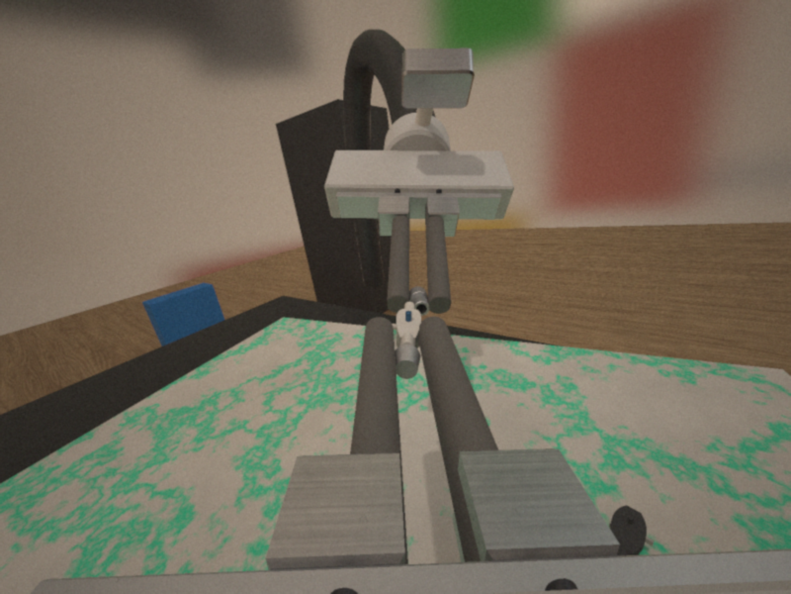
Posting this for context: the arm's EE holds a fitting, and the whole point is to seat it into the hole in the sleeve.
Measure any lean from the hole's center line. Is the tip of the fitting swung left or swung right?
It's swung right.

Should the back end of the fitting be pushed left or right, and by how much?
Right, 6°

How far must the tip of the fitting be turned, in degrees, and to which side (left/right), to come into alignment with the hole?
6 degrees, left

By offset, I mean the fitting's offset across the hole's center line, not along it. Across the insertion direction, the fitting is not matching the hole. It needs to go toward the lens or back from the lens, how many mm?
Back from the lens, 4.3 mm.

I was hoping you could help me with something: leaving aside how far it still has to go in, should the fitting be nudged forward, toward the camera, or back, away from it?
back

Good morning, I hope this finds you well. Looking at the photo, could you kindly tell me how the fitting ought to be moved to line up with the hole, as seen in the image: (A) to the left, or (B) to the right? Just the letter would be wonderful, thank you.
B

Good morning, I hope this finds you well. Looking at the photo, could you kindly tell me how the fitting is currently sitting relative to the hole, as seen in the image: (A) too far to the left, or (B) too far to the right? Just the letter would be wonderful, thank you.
A
